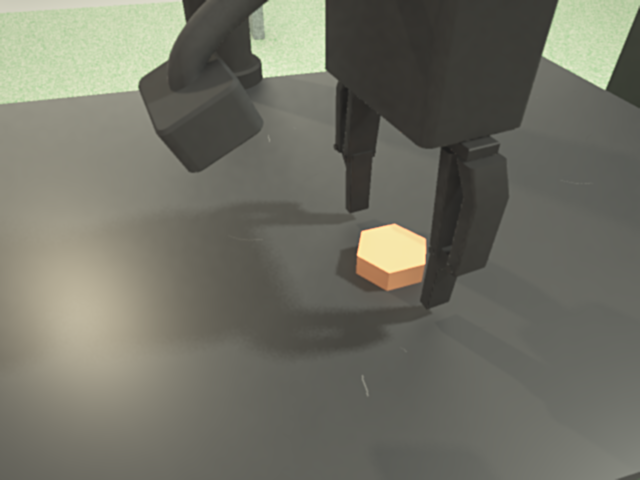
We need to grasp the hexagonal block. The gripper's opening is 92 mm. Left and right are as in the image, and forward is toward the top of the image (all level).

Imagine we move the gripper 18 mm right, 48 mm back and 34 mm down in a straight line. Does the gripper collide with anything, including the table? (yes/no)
yes
